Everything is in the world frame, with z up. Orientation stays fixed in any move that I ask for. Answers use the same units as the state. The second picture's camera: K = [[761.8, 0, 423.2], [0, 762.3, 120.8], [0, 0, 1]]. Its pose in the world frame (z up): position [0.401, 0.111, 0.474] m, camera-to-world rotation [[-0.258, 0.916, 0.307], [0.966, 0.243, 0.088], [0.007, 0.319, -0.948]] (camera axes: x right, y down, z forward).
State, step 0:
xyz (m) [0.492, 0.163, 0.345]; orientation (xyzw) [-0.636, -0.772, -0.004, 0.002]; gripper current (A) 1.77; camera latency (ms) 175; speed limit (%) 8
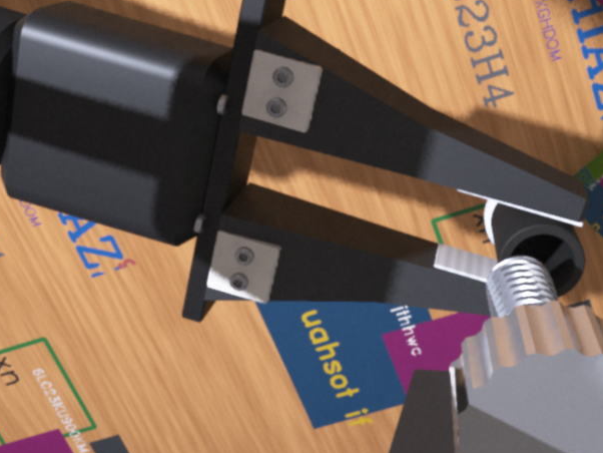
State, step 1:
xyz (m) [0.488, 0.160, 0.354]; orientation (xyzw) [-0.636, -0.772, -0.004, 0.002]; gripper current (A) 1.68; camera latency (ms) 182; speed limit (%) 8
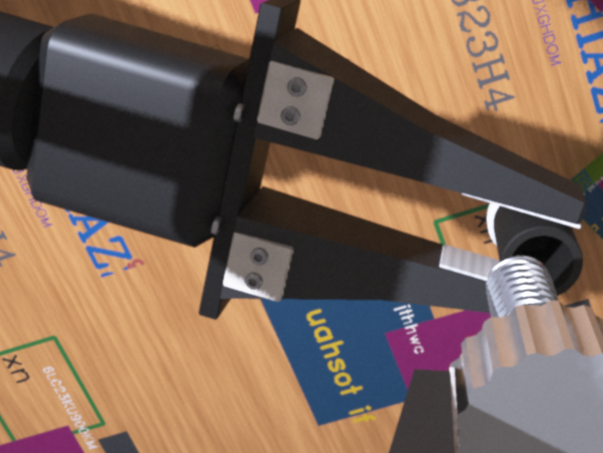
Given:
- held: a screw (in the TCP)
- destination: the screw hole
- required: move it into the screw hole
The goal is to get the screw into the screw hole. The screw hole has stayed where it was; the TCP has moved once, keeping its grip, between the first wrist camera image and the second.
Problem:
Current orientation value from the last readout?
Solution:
[-0.636, -0.772, -0.004, 0.002]
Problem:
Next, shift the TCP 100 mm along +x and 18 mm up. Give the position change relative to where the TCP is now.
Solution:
[0.100, 0.000, 0.018]
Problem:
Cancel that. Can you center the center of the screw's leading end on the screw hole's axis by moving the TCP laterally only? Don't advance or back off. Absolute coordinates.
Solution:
[0.492, 0.170, 0.354]
